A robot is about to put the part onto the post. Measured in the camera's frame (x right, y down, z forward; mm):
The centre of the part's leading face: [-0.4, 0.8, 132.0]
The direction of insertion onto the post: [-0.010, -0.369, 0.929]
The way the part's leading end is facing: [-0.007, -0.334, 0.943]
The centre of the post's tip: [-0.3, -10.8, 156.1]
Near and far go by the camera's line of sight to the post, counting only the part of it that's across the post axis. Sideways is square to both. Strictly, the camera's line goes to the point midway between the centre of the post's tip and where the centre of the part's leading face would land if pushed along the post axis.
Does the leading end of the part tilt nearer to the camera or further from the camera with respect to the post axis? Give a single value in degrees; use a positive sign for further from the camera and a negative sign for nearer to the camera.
2

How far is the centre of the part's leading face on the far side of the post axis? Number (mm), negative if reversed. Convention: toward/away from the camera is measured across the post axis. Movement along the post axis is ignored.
1.9

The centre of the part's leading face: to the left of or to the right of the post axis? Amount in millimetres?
left, 0.4 mm
